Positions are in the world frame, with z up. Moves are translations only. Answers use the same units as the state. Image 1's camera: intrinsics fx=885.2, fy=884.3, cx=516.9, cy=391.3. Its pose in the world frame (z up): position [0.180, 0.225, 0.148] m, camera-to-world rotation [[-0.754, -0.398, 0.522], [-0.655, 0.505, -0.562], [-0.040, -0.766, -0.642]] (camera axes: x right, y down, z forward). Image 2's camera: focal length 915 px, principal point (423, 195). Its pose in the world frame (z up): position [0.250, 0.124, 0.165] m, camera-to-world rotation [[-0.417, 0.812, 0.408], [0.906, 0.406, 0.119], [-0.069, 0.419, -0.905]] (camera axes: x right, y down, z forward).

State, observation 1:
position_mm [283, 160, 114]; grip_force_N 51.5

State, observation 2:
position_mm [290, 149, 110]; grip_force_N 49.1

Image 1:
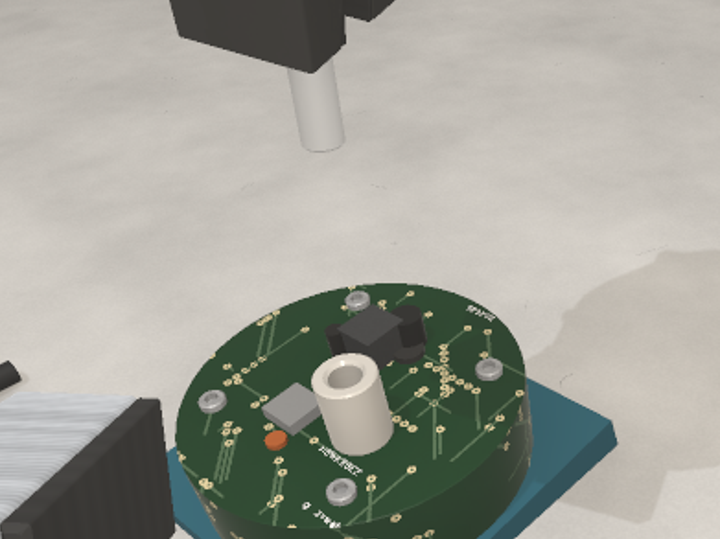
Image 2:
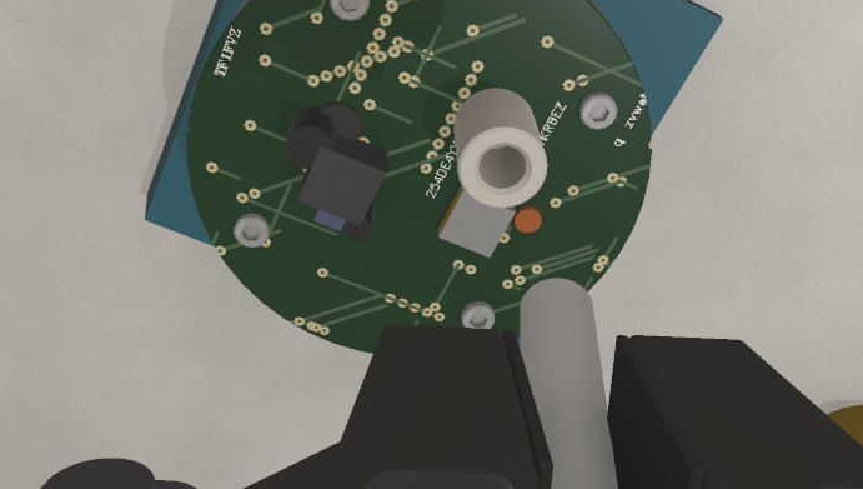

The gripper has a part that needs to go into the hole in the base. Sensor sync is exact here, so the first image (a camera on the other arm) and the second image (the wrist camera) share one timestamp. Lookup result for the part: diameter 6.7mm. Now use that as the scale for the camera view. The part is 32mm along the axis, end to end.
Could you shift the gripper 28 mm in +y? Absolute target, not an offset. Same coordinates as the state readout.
[290, 177, 110]
